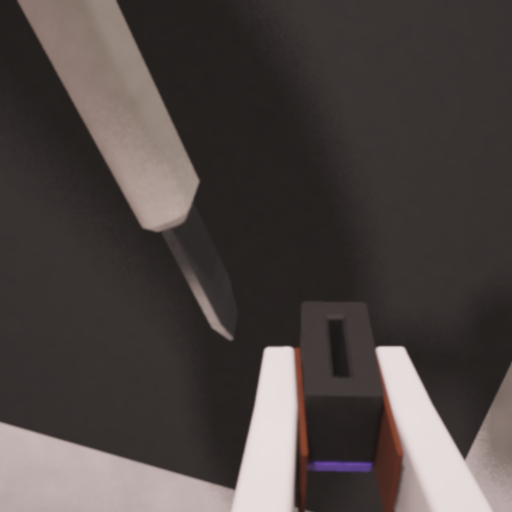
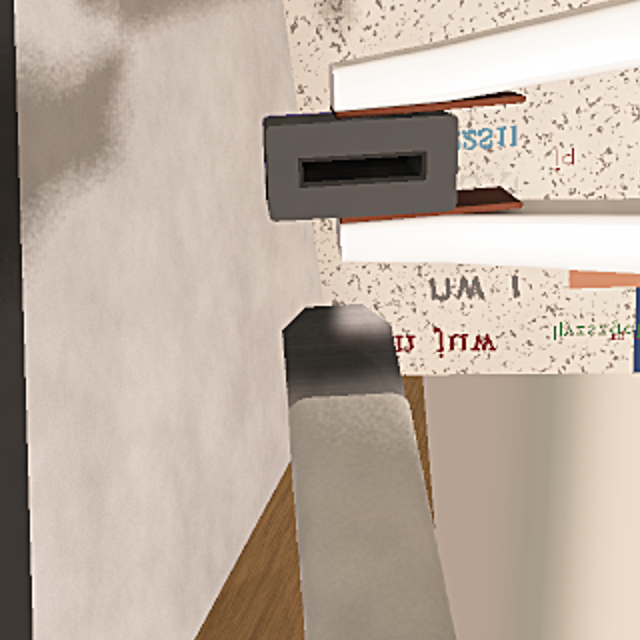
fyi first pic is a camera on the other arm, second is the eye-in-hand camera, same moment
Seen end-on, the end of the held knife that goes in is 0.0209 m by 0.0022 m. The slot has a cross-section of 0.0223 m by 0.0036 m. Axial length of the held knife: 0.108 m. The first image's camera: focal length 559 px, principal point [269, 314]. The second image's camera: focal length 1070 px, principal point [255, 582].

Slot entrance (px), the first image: [338, 343]
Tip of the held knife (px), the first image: [233, 325]
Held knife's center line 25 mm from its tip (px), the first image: [190, 240]
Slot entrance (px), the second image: [362, 169]
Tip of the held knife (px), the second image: [333, 307]
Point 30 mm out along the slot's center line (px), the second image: [382, 192]
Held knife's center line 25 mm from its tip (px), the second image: [344, 386]
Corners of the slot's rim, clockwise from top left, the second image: [302, 162], [422, 155], [422, 176], [303, 183]
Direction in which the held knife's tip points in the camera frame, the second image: [-0.03, -0.74, 0.67]
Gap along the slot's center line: 0.4 mm
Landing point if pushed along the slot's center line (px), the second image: [333, 307]
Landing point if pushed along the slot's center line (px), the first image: [233, 327]

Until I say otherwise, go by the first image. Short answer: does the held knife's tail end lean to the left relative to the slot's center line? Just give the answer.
Yes

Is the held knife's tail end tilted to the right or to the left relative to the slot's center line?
Left

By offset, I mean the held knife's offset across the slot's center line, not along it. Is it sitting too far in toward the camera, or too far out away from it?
Too far out away from it

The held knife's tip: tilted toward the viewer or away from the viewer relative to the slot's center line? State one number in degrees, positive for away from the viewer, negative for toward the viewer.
0

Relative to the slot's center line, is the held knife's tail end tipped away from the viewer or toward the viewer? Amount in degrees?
0°

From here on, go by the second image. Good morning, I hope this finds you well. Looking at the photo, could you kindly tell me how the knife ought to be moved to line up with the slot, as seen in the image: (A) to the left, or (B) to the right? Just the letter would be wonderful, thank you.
B
